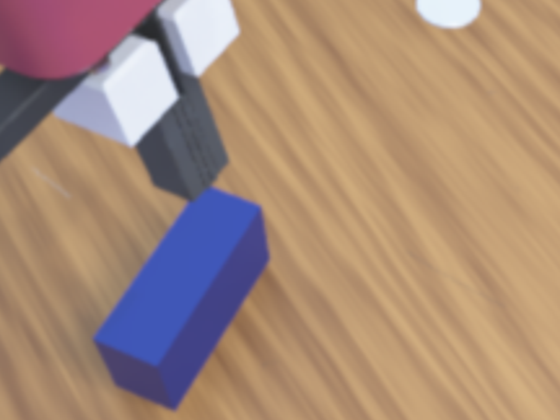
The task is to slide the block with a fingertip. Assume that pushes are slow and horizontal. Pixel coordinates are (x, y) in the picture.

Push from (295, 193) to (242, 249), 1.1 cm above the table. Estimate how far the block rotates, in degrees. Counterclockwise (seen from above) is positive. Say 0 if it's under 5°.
0
